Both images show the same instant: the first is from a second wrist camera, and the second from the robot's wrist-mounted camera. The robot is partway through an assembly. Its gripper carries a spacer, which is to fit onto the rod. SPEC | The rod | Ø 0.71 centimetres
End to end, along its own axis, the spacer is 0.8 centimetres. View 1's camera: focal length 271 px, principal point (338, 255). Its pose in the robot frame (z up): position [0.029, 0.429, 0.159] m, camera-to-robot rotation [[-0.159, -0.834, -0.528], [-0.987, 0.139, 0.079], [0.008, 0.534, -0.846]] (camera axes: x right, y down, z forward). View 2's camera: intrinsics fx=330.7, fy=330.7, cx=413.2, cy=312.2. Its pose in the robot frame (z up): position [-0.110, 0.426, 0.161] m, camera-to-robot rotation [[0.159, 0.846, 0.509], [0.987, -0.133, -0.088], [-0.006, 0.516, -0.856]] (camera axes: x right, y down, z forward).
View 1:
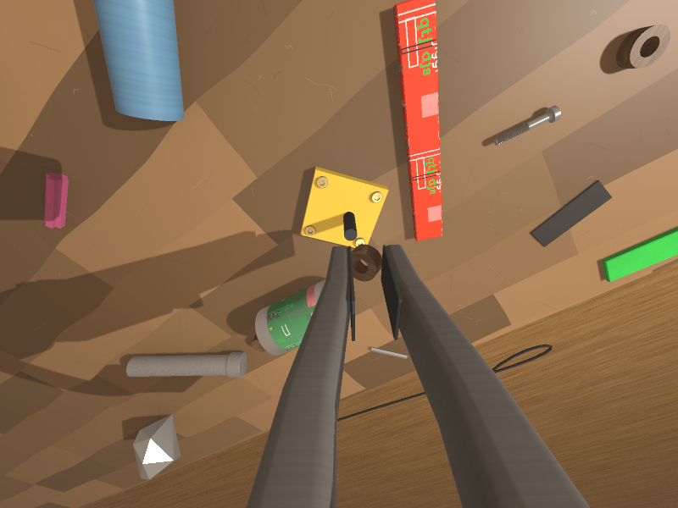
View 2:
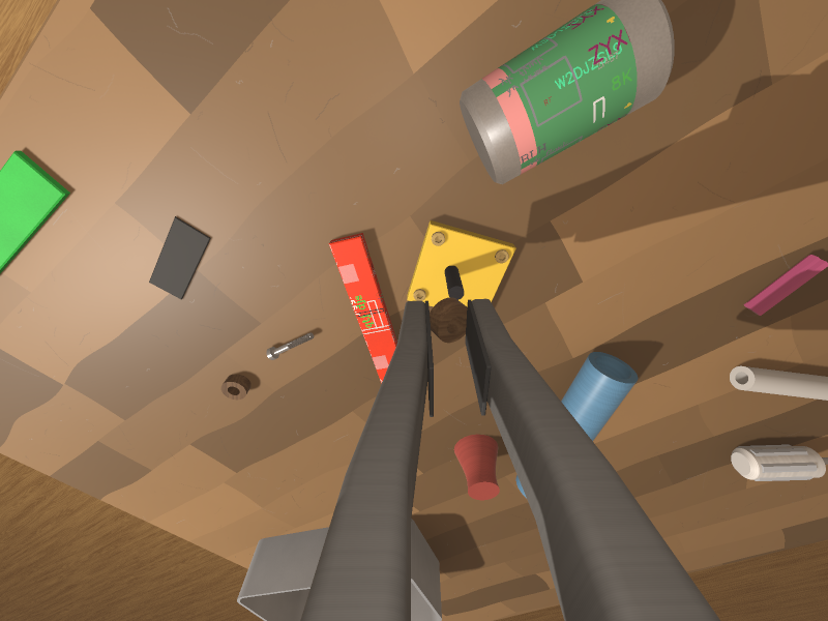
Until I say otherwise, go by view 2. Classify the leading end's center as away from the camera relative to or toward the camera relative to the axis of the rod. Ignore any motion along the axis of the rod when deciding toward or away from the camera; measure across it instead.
toward
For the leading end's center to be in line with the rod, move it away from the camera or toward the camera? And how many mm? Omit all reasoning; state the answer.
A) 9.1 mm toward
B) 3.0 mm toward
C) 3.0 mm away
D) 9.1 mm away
C
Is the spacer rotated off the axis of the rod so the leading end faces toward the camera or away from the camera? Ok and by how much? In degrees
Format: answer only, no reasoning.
toward, 8°
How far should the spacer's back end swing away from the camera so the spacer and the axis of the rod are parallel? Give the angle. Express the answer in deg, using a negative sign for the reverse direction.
-8
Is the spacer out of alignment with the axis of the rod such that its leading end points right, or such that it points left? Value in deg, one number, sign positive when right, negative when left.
-29
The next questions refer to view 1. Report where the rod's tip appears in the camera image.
(350, 235)
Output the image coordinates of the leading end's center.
(367, 259)
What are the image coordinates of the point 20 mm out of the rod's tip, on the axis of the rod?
(352, 254)
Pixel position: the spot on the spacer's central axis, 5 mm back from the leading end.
(362, 263)
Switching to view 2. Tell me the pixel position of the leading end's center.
(444, 315)
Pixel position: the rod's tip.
(456, 293)
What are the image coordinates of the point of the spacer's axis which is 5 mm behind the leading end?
(451, 321)
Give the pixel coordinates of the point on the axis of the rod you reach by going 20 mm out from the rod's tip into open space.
(461, 317)
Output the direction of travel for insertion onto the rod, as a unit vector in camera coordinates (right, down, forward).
[0.01, -0.52, 0.86]
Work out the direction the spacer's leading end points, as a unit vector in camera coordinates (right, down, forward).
[-0.49, -0.47, 0.74]
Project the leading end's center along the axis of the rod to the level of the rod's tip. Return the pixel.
(440, 290)
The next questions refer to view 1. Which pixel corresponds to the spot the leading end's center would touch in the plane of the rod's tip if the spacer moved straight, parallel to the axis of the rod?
(363, 237)
